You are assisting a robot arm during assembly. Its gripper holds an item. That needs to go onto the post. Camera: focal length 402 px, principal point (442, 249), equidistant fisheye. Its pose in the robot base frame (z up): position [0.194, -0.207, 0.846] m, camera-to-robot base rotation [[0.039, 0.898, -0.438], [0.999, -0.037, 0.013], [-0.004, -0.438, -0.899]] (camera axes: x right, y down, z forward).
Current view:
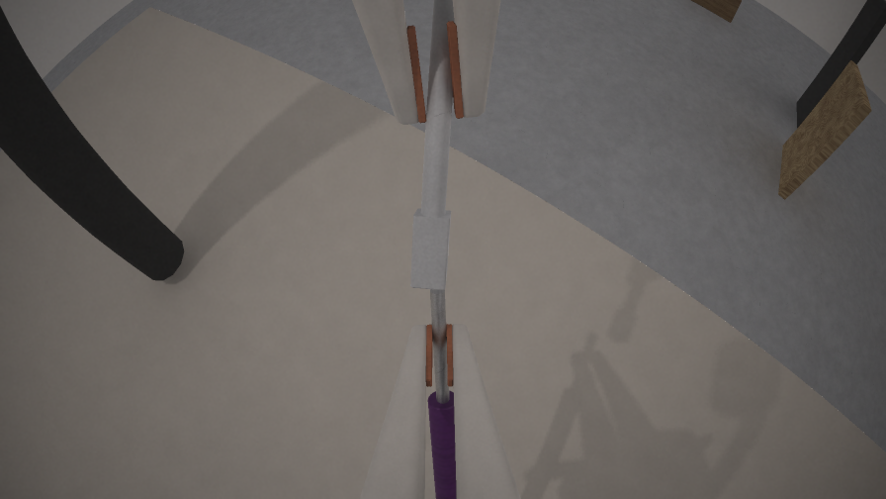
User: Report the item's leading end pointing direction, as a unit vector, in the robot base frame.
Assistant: [0.74, -0.09, -0.67]
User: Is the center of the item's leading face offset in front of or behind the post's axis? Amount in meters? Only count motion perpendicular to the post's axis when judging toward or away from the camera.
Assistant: in front, 0.0257 m
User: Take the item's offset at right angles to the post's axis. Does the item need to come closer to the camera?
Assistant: No.
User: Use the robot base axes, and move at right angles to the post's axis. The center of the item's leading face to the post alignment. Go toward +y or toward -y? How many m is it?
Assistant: +y, 0.0019 m
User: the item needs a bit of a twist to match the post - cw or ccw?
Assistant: ccw
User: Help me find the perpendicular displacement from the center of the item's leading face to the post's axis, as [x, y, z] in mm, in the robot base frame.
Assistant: [-16.9, 1.9, -19.5]
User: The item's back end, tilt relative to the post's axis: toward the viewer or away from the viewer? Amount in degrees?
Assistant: toward, 1 degree
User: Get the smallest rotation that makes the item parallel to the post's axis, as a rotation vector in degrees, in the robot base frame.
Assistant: [4, -1, 4]
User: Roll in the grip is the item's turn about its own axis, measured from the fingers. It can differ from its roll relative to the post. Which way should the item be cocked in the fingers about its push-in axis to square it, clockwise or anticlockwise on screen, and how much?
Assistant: anticlockwise, 5°
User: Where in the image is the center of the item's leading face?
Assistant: (429, 282)
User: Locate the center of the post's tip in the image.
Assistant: (437, 290)
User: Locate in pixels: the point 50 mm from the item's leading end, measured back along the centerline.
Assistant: (440, 98)
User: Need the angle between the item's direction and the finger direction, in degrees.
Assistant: 28 degrees
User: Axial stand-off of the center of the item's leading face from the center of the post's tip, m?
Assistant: 0.0123 m
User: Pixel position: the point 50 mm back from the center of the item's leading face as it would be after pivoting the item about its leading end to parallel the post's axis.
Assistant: (420, 98)
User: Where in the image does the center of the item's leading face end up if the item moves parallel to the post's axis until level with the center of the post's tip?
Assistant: (431, 321)
